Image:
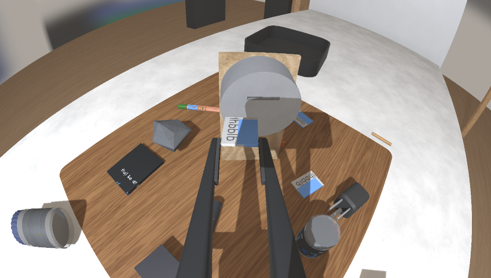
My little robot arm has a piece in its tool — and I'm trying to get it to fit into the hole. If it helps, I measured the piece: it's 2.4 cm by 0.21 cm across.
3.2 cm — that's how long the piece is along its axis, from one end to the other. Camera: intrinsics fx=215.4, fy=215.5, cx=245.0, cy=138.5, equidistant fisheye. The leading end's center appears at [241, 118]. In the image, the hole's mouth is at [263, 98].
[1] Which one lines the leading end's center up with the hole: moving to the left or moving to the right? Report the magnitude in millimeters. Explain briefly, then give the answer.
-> Leading end at [241, 118], hole at [263, 98]
Gap along the axis ≈ 9.8 mm
Pushed straight in, it lands at [240, 110]
Its miss has a component of 24.6 px to the left
Scale that way ≈ 1.3 px/mm
Offset = 24.6 / 1.3 = 18.9 mm
Answer: Right, 18.9 mm

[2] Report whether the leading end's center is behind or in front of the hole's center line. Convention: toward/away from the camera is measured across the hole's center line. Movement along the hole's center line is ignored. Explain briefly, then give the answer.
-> Leading end at [241, 118], hole at [263, 98]
Gap along the axis ≈ 9.8 mm
Pushed straight in, it lands at [240, 110]
Its miss has a component of 7.8 px away from the viewer
Scale that way ≈ 1.02 px/mm
Offset = 7.8 / 1.02 = 7.6 mm
Answer: Behind

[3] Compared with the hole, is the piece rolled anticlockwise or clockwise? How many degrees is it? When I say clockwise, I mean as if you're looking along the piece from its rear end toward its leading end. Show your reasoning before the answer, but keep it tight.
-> Across its leading end, its midline runs from [225, 117] to [257, 118]
Matched to the hole, that would run from [225, 117] to [257, 119]
So it's rolled about 2° anticlockwise
Answer: Anticlockwise, 2 deg

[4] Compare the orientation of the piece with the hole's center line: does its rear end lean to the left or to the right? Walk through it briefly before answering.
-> Leading end at [241, 118]
30 mm back along its center line: [239, 143]
If it were straight, that would be at [244, 148]
The difference has a component of 3.7 px to the left
At about 1.55 px/mm, that's 3.7 / 1.55 = 2.4 mm
Its rear end leans asin(2.4 / 30) = 5° that way, so its leading end points to the right
Answer: Left

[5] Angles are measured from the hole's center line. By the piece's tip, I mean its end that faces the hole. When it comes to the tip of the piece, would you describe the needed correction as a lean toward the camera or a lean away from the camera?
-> Toward

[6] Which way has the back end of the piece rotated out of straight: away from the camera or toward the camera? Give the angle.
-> Toward the camera, 10°

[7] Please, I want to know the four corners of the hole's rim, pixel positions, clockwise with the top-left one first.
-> [247, 96], [279, 97], [279, 100], [247, 100]

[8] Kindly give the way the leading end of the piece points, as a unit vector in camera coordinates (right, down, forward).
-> [0.03, -0.61, 0.79]
